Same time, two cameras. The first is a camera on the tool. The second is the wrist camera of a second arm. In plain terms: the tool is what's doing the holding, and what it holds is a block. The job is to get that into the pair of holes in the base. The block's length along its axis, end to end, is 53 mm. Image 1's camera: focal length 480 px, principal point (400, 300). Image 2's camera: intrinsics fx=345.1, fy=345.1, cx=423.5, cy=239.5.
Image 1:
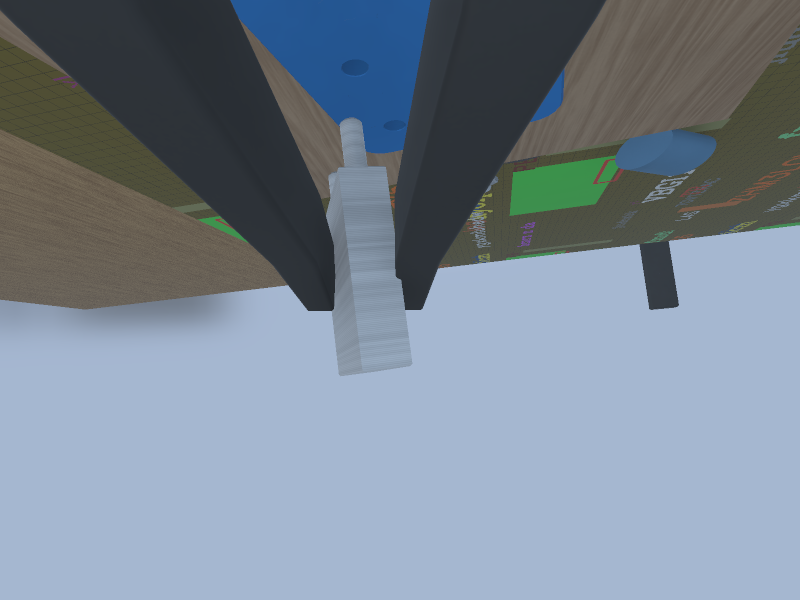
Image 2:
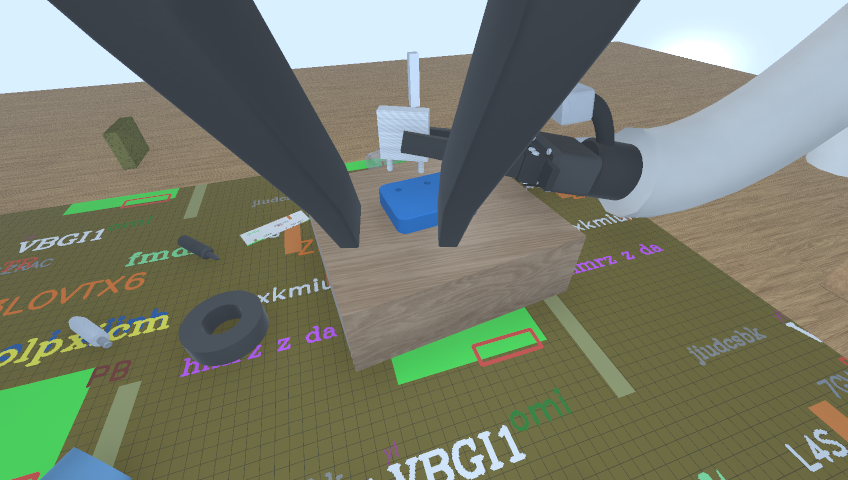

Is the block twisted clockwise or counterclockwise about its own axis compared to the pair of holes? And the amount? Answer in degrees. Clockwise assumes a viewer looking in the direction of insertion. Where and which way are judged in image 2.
31.1° clockwise

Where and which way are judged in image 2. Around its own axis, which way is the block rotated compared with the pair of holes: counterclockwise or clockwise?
Clockwise

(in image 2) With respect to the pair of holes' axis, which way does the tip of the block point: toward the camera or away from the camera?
Away

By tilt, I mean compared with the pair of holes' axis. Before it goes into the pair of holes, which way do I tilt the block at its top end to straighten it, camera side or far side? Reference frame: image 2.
Far side

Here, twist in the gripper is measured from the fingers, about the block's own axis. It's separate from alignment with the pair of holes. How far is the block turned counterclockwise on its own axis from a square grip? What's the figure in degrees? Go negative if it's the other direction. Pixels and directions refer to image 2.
-13.3

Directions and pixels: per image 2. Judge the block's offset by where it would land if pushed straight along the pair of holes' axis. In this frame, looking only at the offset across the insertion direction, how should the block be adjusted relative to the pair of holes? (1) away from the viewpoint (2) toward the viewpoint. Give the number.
2

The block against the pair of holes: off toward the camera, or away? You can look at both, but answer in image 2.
away

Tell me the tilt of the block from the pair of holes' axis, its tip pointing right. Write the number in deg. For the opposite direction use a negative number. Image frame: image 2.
-0.7
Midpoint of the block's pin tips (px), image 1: (343, 150)
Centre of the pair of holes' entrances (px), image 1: (377, 100)
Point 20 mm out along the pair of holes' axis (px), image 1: (383, 182)
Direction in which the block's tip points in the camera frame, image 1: [-0.13, -0.98, 0.14]
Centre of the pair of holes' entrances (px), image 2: (413, 186)
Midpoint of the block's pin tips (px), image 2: (405, 171)
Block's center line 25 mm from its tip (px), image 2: (404, 144)
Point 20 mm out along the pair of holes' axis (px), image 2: (412, 164)
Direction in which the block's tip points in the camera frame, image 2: [0.00, 0.74, 0.67]
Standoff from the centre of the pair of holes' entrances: 9 mm
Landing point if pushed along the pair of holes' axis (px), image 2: (406, 181)
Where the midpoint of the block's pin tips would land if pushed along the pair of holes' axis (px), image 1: (340, 115)

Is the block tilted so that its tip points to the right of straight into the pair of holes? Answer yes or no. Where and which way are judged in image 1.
no

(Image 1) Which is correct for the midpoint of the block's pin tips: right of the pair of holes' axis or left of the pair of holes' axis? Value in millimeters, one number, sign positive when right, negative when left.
-9

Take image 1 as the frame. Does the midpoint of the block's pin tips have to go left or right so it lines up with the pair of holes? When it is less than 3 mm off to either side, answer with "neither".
Right
